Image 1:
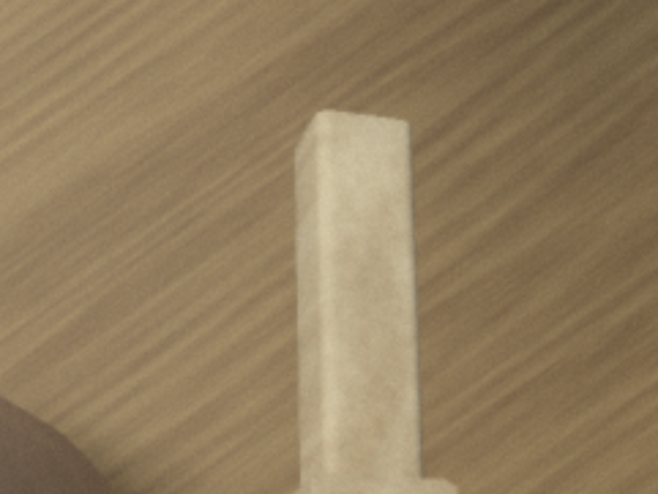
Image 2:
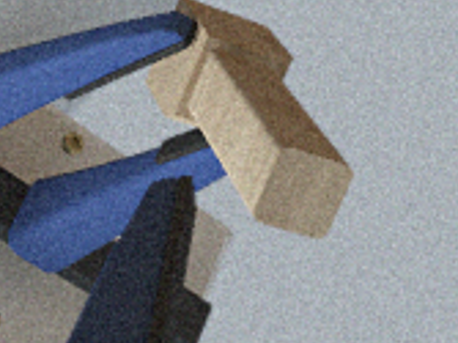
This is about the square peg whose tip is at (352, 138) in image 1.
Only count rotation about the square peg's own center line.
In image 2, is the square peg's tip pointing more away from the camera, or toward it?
toward
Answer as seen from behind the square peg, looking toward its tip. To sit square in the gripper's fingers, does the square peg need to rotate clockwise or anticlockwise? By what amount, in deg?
anticlockwise, 18°
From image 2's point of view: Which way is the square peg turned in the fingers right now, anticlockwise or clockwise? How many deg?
anticlockwise, 18°
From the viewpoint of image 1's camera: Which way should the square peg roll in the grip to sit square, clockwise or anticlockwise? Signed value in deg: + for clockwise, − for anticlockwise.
-18
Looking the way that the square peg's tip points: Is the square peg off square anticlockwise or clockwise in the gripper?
clockwise
